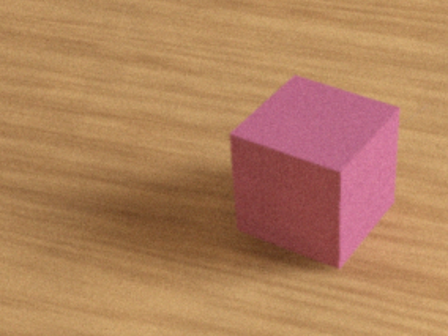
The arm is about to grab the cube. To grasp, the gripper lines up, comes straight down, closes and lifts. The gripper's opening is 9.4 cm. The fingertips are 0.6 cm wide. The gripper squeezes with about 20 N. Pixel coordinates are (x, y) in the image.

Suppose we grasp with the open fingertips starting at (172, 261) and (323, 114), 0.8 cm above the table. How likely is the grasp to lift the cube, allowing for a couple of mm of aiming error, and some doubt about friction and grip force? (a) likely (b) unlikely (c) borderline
c
